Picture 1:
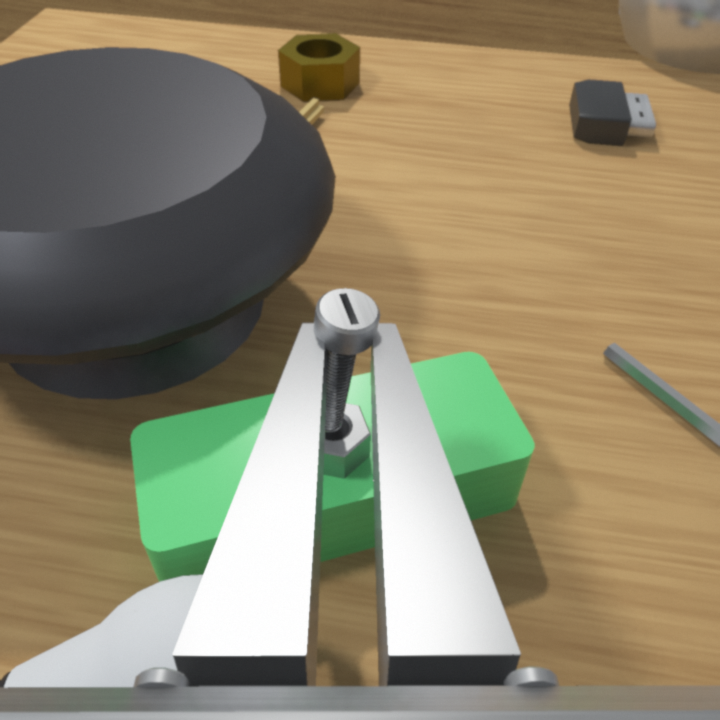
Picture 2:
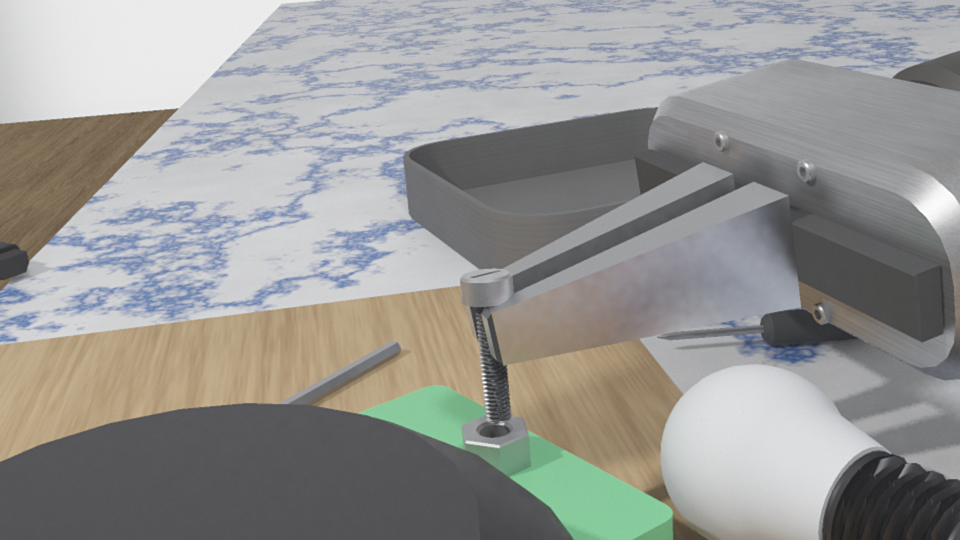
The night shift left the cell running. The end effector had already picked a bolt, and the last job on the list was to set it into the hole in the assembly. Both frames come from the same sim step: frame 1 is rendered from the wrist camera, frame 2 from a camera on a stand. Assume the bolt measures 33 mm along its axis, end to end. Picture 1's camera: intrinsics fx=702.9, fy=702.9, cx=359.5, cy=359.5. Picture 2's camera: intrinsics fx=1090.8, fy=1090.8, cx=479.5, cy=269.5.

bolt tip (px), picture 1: (328, 421)
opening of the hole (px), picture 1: (333, 425)
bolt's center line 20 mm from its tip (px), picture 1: (339, 358)
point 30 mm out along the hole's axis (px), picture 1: (331, 324)
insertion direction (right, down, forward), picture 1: [-0.02, 0.69, 0.73]
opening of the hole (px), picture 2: (494, 428)
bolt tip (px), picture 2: (498, 419)
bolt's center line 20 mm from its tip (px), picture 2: (491, 332)
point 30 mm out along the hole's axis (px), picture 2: (484, 303)
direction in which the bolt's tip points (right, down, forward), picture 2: [0.09, 0.97, 0.21]
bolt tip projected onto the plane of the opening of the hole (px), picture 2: (499, 429)
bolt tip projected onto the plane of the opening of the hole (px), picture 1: (328, 429)

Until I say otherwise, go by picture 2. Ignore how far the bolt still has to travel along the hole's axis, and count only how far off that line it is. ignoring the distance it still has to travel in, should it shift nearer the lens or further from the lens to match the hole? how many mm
further from the lens, 1 mm

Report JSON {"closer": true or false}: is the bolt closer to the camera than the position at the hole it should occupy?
{"closer": true}

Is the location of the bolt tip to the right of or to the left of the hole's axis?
right

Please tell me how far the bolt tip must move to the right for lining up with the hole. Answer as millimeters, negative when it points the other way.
-1

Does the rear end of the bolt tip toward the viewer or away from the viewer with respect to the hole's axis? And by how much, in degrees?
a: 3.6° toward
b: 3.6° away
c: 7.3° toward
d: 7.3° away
d

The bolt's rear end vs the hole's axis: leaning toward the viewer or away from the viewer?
away
